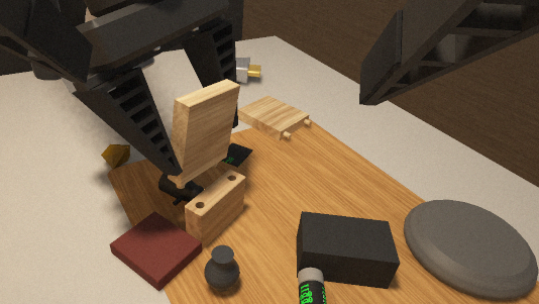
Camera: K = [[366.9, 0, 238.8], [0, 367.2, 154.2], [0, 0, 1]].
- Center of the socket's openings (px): (216, 190)
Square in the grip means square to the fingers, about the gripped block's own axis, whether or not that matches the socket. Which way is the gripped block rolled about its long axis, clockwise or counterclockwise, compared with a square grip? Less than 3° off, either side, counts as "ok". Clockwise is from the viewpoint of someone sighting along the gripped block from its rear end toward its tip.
ok
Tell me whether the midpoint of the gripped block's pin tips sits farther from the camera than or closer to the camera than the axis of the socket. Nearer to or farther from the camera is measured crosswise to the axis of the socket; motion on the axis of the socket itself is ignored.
Farther
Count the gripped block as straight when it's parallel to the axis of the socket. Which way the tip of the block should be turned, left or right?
It should be turned to the right.
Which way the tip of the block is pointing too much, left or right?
It points too much to the left.
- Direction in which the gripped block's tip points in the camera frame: [-0.18, 0.81, 0.56]
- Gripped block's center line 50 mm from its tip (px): (205, 119)
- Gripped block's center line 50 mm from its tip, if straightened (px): (196, 119)
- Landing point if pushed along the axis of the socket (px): (197, 179)
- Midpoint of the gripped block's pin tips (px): (197, 175)
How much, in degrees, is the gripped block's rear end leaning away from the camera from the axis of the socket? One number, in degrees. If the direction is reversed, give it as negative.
+1
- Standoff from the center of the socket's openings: 0.4 cm
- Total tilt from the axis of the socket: 8°
